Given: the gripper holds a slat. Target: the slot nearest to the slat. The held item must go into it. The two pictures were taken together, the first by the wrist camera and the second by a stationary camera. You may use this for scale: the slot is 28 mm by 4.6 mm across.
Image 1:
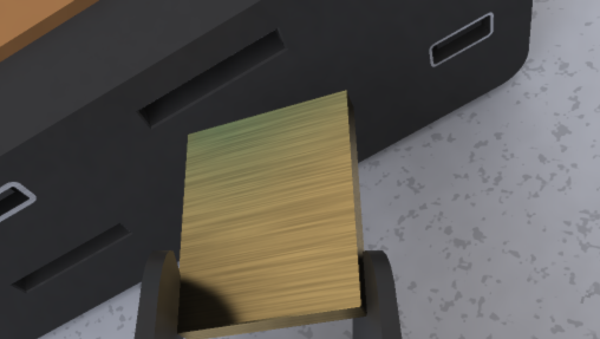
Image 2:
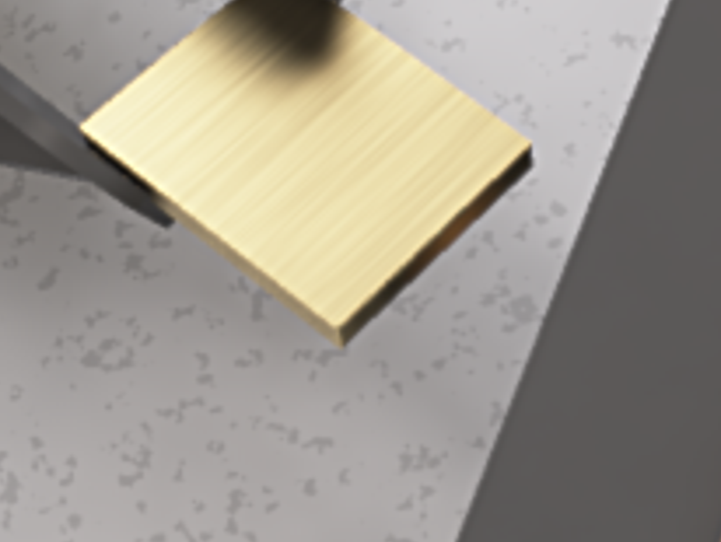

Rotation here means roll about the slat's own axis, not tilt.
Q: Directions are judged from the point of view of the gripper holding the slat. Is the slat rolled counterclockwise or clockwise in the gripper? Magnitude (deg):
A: Counterclockwise, 22.8 degrees
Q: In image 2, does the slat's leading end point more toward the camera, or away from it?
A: Toward
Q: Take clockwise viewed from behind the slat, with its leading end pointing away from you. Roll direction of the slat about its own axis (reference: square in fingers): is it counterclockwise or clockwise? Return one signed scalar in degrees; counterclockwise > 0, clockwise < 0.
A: 22.8
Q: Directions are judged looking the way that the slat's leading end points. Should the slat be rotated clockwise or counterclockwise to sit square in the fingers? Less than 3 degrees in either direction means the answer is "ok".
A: Clockwise
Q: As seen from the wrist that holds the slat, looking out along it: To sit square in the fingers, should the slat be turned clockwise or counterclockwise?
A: Clockwise
